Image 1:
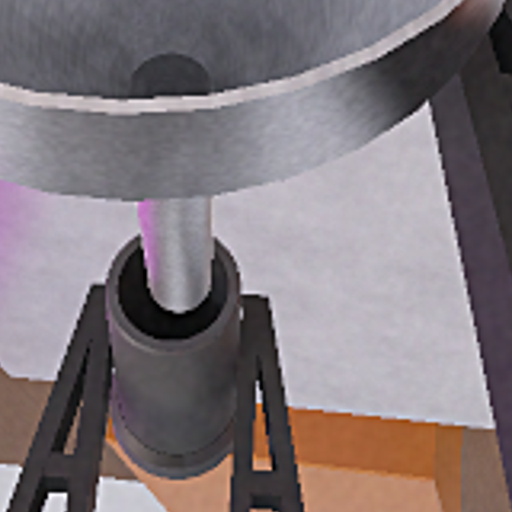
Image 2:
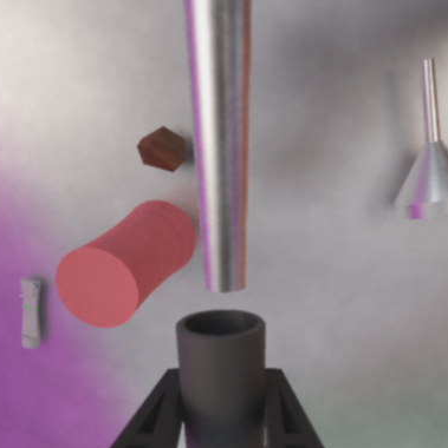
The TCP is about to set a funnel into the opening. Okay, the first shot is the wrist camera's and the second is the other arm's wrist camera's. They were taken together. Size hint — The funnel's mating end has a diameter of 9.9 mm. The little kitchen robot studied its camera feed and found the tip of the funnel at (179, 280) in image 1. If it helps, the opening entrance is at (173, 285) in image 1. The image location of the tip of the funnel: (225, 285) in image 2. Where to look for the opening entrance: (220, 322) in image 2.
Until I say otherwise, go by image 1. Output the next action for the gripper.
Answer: Swing the funnel's back end 5° farther from the camera, pivoting on its leading end. Move the funnel 0.38 cm farther from the camera. Then guide it straight in.
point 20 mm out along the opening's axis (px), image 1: (169, 206)
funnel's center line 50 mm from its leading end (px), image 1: (168, 66)
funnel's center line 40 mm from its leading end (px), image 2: (218, 13)
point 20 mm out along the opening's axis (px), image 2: (217, 220)
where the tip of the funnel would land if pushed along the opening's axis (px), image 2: (227, 328)
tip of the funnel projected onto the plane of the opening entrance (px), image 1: (181, 312)
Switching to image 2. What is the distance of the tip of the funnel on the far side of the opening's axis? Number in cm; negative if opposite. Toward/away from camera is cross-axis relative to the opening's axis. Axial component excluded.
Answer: -0.37
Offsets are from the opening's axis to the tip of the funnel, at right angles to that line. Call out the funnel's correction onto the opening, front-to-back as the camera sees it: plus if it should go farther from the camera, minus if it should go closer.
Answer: +3.7 mm
